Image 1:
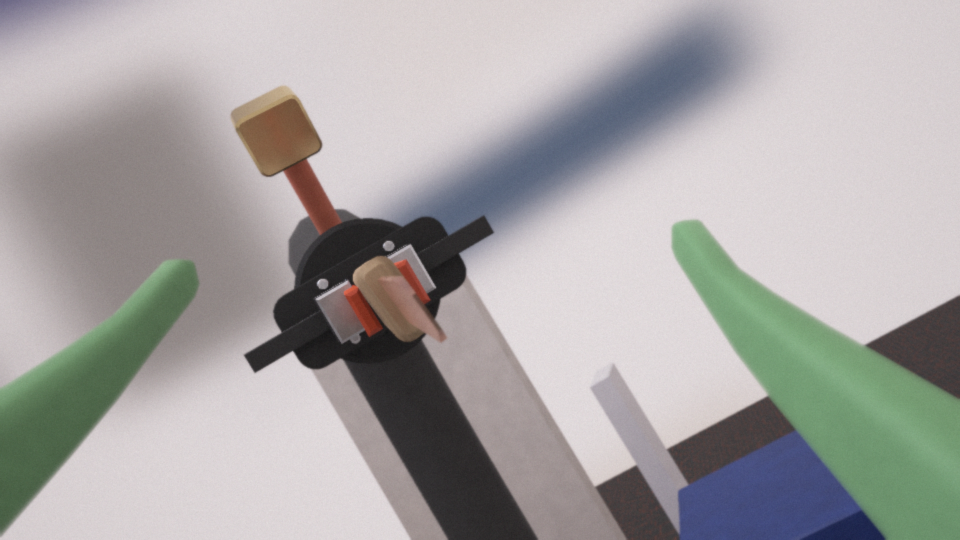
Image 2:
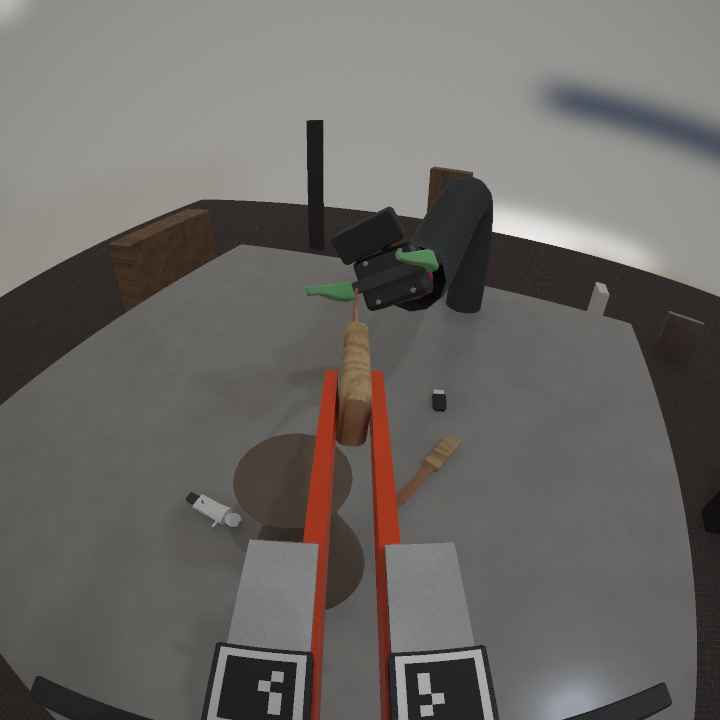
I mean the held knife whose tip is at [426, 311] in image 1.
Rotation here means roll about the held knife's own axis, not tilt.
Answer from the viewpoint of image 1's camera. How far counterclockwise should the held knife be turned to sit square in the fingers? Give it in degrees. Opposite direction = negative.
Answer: -6

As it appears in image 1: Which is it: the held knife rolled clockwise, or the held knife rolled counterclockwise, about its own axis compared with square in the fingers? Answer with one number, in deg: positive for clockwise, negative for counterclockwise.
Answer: -6

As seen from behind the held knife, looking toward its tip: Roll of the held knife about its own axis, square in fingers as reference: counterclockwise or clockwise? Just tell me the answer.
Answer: Clockwise
